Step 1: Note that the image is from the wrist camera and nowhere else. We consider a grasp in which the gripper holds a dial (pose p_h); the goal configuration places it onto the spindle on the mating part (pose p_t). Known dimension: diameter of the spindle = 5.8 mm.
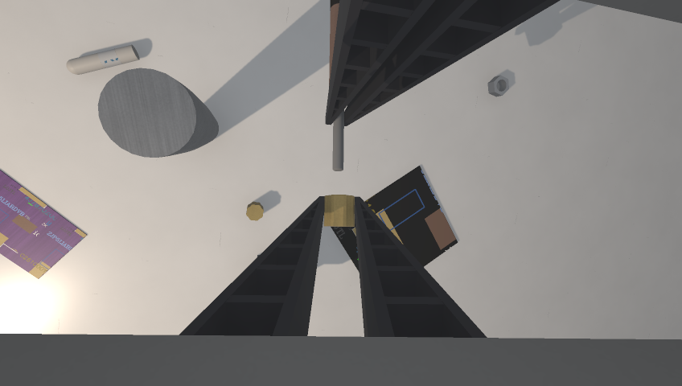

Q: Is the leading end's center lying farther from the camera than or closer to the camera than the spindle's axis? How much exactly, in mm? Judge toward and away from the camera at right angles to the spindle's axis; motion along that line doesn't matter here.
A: Hard to tell from this view: probably between 7.0 mm closer and 5.0 mm farther. I'd look again from closer, or from another side.

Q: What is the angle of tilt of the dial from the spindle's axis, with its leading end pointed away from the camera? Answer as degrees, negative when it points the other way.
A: 0.0

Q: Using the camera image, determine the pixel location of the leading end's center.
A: (339, 196)

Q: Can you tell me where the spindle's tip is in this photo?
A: (337, 170)

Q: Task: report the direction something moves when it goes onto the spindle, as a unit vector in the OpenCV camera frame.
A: [0.01, -0.99, 0.12]

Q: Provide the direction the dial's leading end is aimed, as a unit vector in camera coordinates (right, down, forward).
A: [0.01, -0.99, 0.12]

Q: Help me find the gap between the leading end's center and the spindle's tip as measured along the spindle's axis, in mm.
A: 13.6 mm

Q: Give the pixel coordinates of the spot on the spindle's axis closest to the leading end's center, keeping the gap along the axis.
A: (337, 196)

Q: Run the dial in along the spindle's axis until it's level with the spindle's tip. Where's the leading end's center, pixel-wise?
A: (340, 170)

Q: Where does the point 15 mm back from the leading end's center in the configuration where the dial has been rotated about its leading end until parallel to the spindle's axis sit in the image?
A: (339, 225)
